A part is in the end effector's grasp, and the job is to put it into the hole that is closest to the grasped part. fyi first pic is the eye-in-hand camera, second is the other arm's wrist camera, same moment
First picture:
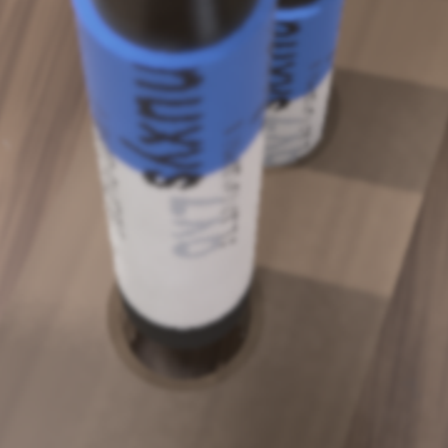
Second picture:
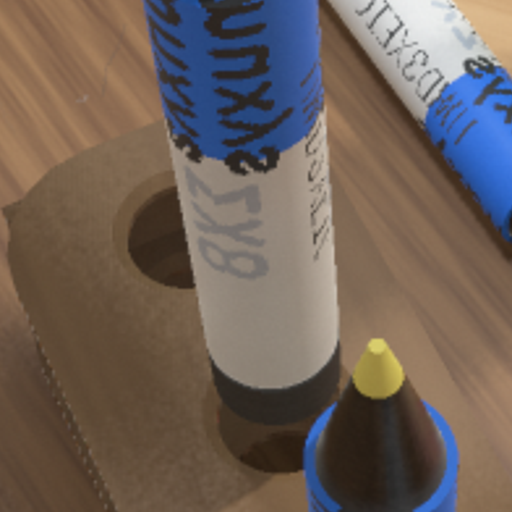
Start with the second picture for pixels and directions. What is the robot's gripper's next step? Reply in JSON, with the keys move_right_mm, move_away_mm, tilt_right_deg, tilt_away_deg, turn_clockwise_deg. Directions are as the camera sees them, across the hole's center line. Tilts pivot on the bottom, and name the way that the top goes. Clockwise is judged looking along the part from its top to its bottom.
{"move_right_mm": -0.1, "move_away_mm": 0.1, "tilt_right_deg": 0, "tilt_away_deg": 0, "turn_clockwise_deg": 0}
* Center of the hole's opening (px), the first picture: [186, 310]
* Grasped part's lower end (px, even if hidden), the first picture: [185, 285]
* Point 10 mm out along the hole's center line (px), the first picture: [185, 289]
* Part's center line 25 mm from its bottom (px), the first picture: [183, 223]
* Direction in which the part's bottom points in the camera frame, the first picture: [-0.07, 0.52, 0.85]
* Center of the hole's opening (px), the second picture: [281, 410]
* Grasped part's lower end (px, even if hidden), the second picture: [277, 371]
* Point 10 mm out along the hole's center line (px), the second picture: [277, 376]
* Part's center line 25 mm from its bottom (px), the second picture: [265, 276]
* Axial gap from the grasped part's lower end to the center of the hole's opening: 11.6 mm
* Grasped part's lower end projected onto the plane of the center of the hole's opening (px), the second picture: [282, 410]
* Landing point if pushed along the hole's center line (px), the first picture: [186, 309]
